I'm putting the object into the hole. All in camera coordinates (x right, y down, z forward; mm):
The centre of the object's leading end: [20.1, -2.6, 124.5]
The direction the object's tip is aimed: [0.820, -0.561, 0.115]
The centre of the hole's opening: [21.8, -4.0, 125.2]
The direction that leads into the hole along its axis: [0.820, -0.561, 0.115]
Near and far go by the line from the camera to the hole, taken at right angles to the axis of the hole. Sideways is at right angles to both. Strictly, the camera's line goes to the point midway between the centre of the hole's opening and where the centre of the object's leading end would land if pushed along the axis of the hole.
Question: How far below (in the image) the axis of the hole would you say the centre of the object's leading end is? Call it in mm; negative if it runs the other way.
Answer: 0.3
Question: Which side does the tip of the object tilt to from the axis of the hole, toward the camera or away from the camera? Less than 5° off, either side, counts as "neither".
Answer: neither
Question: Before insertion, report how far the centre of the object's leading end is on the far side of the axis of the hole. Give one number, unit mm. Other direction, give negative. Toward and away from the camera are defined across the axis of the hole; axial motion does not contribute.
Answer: -0.4
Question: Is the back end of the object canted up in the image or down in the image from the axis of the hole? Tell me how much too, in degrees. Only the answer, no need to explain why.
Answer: 0°
